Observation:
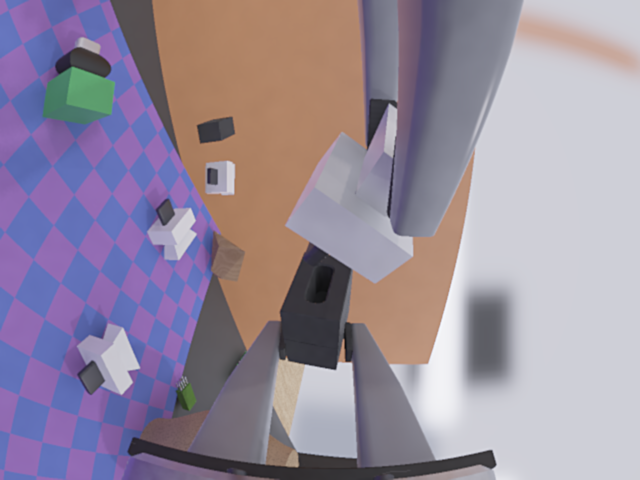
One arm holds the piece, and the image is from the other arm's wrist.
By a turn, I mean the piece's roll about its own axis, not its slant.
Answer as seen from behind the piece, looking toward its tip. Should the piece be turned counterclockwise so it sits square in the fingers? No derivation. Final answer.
yes

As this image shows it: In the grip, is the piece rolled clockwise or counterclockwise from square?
clockwise
